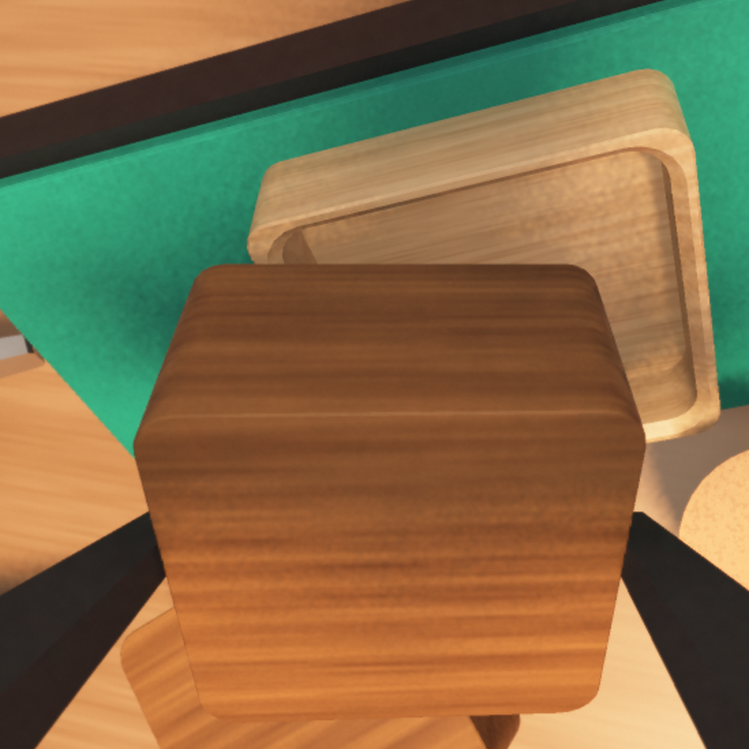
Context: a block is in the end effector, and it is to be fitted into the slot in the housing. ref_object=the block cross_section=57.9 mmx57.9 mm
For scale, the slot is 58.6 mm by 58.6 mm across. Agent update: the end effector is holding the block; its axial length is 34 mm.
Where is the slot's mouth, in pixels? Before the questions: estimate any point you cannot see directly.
(507, 343)

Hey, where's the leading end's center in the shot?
(400, 424)

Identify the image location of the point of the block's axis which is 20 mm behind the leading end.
(399, 513)

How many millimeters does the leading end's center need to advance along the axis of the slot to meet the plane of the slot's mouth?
13.0 mm

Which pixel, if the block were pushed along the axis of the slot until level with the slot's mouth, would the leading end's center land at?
(403, 365)

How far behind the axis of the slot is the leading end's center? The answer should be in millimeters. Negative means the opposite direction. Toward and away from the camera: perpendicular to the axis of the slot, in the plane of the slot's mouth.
+5.2

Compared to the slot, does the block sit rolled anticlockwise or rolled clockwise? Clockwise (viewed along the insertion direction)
clockwise

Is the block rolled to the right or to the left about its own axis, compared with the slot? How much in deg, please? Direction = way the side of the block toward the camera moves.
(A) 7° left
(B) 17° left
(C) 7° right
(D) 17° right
D

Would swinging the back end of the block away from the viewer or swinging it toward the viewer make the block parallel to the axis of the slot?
away

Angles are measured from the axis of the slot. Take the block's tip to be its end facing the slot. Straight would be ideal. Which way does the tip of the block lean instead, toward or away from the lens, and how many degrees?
Away from the lens, 10°

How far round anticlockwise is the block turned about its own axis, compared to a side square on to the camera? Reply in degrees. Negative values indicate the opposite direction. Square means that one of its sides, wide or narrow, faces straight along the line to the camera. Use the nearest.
+2
